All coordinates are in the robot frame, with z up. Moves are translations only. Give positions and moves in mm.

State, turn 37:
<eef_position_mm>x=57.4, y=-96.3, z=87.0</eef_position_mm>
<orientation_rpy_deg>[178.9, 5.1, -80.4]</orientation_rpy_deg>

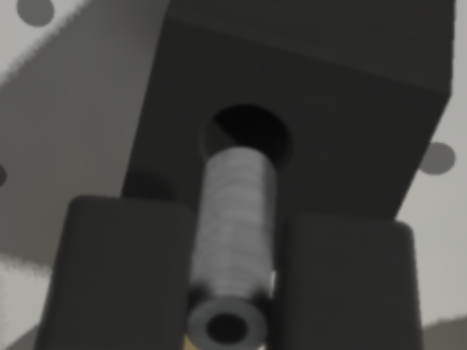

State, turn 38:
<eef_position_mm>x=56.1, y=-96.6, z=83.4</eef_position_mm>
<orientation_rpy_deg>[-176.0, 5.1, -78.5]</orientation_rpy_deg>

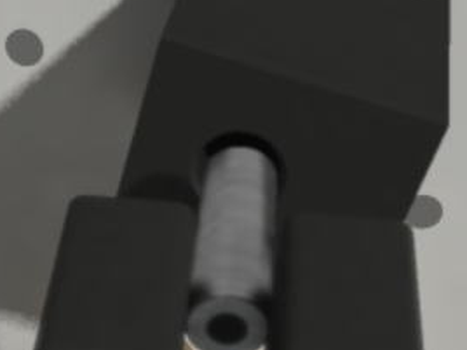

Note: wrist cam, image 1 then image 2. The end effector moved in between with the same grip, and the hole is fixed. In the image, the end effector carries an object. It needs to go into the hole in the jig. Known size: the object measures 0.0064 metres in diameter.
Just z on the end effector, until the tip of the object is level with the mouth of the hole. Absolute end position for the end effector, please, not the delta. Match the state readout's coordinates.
x=56.1, y=-96.6, z=75.6
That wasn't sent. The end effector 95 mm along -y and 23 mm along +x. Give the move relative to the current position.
x=23.0, y=-95.0, z=0.0
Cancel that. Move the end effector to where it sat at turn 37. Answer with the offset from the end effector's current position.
x=1.3, y=0.3, z=3.6
